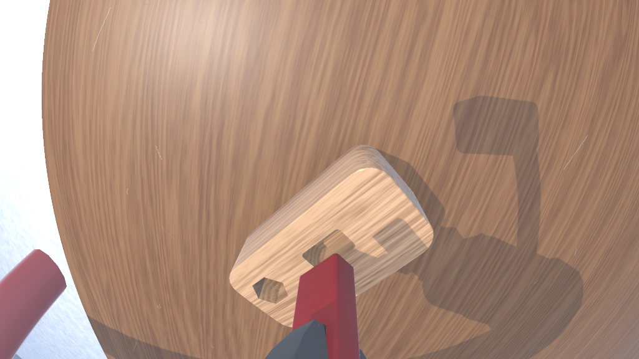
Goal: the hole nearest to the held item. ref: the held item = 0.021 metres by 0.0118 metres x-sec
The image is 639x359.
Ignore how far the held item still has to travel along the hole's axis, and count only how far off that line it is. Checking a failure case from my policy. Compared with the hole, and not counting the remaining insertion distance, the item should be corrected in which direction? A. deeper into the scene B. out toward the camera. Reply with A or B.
B
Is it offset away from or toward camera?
Away
